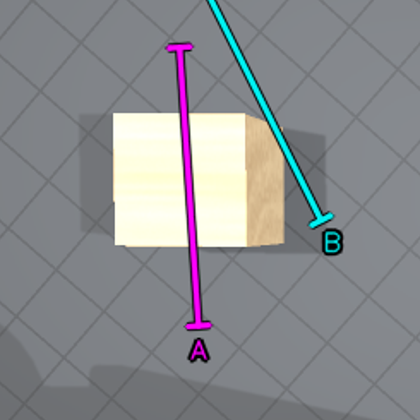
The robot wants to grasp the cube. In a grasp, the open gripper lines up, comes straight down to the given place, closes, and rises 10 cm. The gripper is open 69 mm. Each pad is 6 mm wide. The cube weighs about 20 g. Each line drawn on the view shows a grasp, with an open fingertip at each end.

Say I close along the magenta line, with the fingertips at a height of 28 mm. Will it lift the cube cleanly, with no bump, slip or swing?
Yes
